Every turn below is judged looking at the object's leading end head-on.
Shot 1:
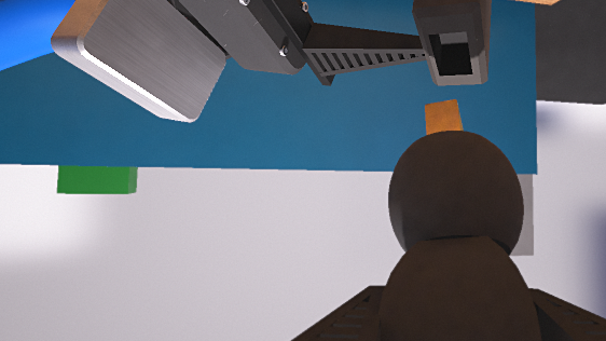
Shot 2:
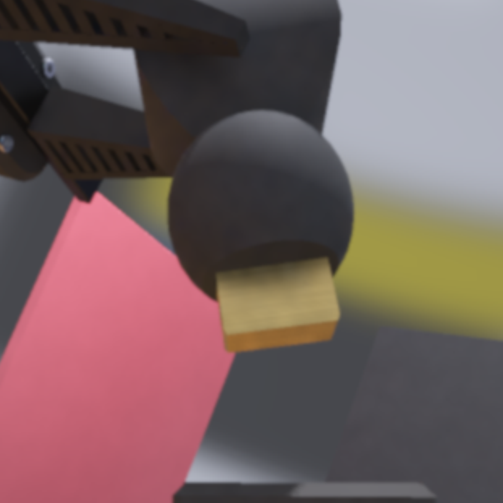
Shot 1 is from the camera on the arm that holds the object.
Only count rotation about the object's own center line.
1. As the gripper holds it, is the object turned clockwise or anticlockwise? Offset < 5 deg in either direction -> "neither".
Clockwise

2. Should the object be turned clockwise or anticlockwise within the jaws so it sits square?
Anticlockwise

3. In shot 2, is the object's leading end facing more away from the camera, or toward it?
Toward
